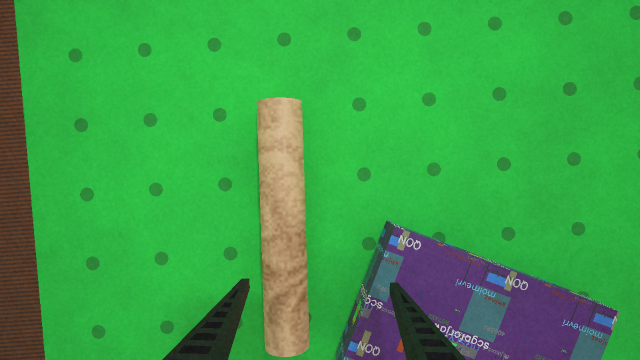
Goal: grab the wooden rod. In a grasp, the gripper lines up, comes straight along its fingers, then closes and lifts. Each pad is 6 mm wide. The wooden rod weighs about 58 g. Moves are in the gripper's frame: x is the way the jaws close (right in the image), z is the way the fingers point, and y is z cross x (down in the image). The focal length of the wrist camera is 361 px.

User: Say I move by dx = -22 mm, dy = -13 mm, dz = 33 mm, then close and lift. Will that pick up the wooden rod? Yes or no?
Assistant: No

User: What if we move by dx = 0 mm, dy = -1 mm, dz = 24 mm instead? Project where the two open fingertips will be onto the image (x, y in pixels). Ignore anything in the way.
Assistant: (257, 259) and (382, 262)

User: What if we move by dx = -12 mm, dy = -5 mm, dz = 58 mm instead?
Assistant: (248, 228) and (357, 231)
